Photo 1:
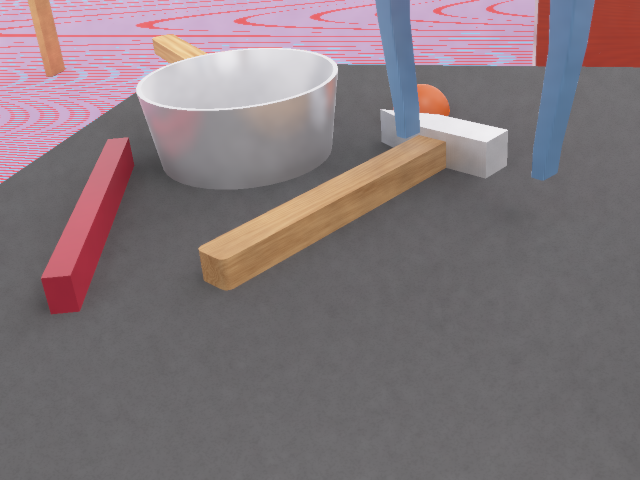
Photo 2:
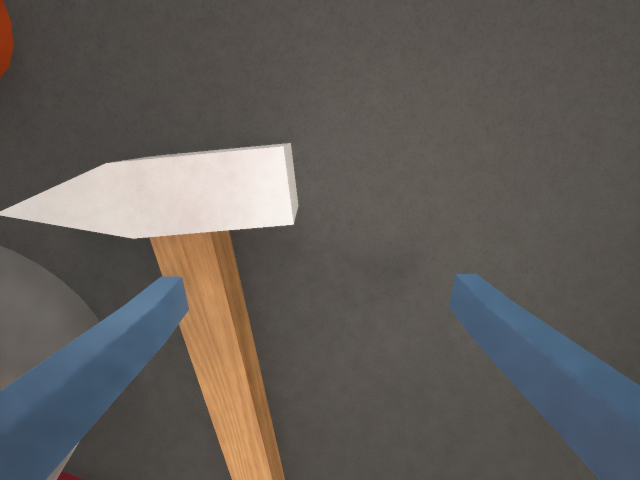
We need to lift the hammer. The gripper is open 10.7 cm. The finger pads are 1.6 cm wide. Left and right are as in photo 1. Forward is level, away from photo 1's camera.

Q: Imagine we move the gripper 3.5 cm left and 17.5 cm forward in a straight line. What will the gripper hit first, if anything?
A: Nothing
